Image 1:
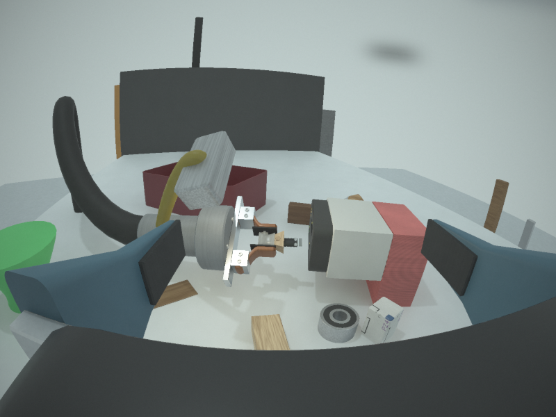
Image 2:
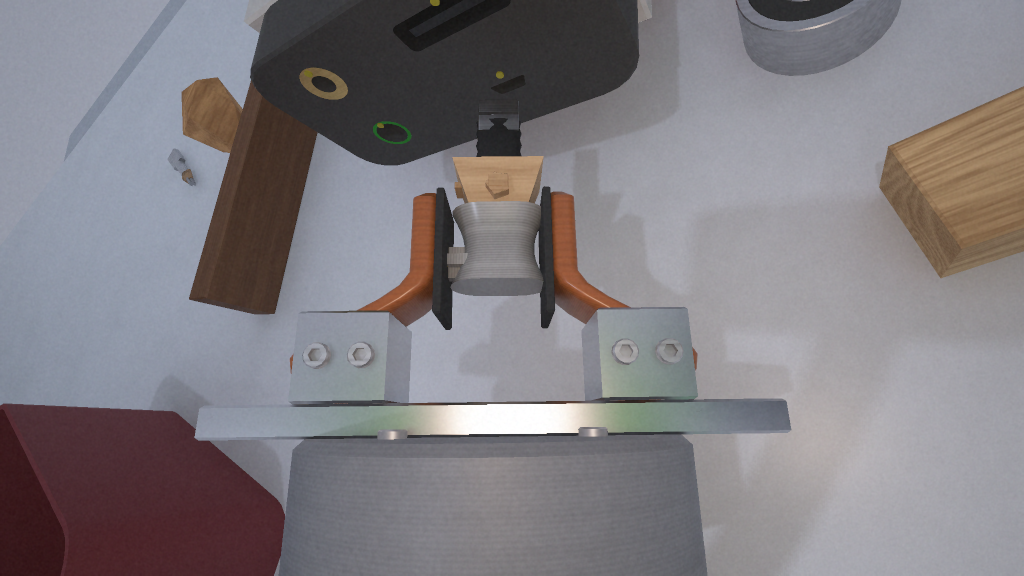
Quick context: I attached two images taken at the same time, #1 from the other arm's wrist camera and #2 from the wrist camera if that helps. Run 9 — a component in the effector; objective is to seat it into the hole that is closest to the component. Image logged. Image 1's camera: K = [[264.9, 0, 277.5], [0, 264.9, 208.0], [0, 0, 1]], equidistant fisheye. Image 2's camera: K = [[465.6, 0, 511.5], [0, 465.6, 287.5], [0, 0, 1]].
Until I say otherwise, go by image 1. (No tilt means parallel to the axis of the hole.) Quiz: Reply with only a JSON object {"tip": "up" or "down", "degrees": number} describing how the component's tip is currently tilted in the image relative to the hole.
{"tip": "up", "degrees": 3}

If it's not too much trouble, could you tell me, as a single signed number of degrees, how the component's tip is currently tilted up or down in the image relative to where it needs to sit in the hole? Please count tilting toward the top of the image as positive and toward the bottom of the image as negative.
+3°

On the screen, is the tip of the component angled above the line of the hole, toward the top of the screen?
Yes

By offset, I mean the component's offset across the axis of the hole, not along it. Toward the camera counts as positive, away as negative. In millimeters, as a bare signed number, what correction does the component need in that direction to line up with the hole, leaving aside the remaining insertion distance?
-2.0

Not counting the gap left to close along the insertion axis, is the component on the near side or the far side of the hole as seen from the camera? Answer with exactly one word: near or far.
near

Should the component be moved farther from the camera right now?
Yes

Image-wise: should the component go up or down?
Down

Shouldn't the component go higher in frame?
No
